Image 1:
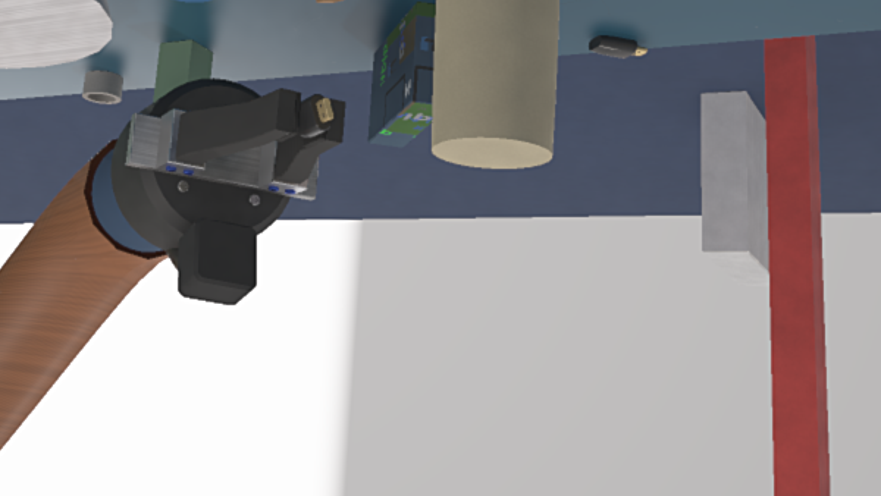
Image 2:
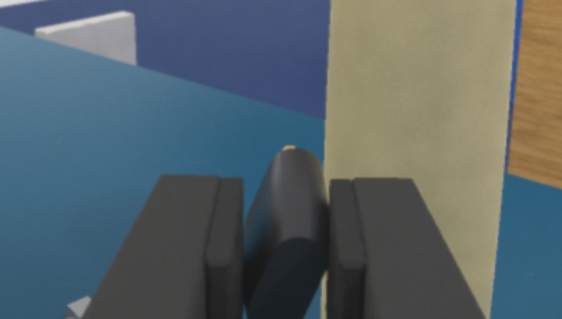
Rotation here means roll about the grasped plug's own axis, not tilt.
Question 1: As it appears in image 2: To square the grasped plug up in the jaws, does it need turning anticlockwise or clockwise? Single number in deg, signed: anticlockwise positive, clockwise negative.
21

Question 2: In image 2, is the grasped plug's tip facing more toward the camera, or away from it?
Away
